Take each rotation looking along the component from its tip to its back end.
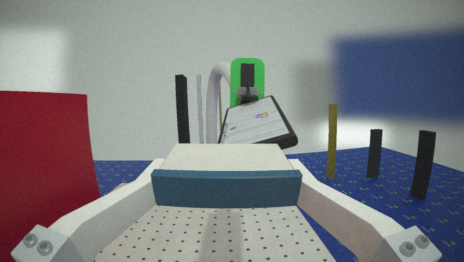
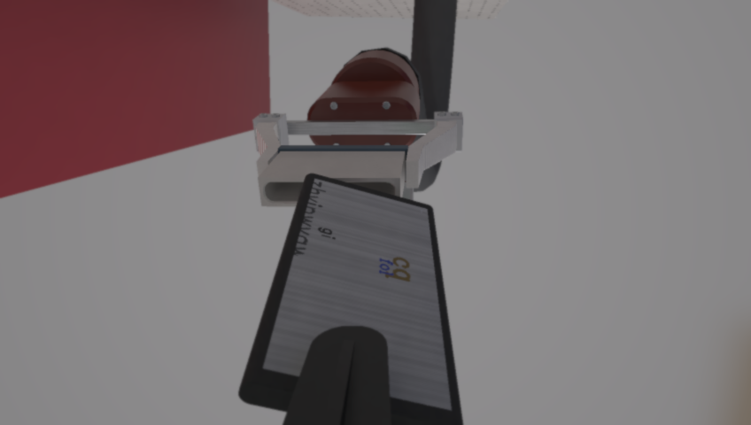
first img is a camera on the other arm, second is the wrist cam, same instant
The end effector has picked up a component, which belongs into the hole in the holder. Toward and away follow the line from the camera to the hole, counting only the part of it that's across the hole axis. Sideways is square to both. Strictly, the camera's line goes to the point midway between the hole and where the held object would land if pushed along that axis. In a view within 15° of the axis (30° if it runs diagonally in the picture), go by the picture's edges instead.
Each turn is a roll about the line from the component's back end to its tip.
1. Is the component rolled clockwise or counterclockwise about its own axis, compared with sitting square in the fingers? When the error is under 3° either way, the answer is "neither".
Counterclockwise
